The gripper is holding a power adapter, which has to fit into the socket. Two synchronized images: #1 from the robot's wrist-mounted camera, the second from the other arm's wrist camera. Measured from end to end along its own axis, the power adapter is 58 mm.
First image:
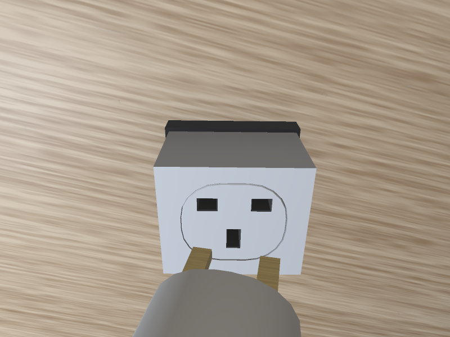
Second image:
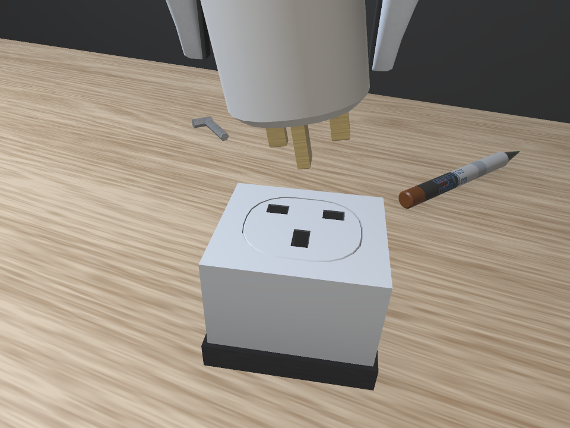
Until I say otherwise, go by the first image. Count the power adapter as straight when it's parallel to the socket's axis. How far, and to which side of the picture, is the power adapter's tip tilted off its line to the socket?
12° to the right
